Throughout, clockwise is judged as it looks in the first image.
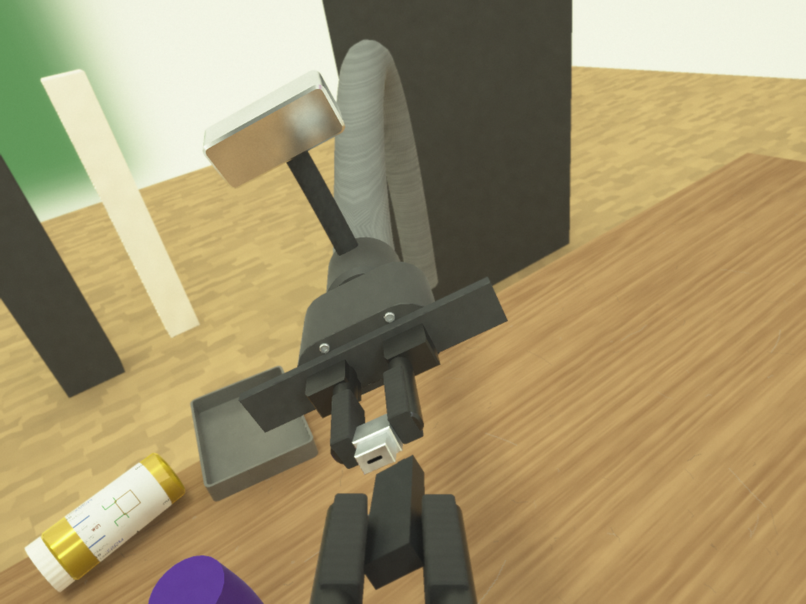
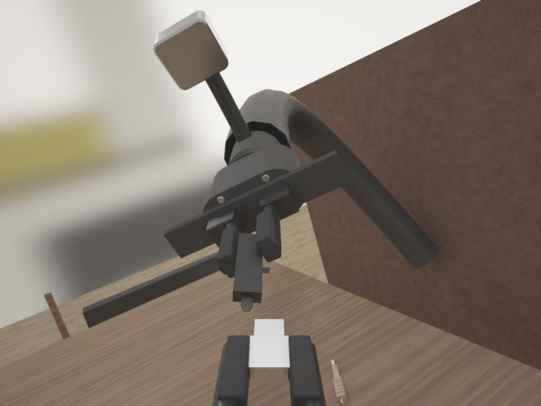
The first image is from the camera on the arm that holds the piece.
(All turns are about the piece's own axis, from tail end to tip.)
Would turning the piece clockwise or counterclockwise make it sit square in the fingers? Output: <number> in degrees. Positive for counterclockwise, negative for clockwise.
-32

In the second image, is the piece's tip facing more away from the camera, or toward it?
Toward

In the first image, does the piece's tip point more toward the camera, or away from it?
Away
